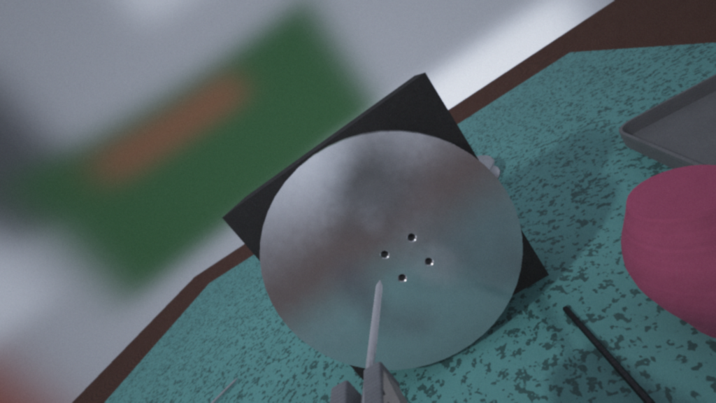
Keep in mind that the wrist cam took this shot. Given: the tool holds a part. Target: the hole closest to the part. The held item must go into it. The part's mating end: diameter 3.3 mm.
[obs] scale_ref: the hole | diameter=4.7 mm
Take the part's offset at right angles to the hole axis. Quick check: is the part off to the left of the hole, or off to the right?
It's off to the left.

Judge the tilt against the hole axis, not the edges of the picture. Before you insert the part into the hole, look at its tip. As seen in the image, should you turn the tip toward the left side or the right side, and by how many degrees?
The left side, 6 degrees

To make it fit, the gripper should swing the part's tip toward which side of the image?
Left

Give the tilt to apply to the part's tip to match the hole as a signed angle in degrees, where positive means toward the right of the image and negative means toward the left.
-6°

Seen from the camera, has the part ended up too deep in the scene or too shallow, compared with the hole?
Too shallow

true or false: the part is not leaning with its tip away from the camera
true

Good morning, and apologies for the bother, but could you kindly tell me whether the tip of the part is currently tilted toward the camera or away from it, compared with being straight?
Toward
